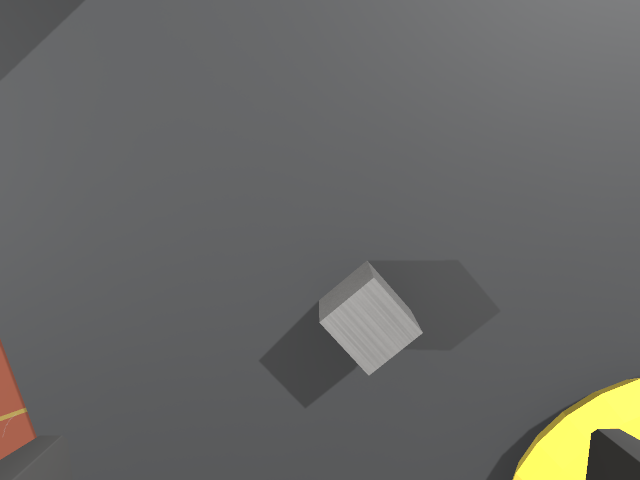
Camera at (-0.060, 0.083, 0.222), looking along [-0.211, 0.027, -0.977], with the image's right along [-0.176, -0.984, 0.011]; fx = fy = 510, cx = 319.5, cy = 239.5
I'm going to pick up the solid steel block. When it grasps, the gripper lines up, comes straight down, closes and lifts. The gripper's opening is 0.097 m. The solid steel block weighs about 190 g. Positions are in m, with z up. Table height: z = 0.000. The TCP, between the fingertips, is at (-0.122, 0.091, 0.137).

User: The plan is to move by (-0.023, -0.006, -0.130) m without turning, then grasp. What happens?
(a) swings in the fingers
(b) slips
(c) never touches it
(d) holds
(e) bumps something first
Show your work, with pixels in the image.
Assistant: Open fingertips: (234, 321) and (451, 319)
Their height above the table: 0.007 m
Way in: clear.
The fingers overlap it by 0.020 m from their tips.
Width at the pads: 0.041 m
Once gripped, the pads press on it head-on.
Weight: about 190 g
Center of mass: (367, 315), 0.004 m horizontally from the middle of where it's gripped
The pads can hold that.
Answer: d
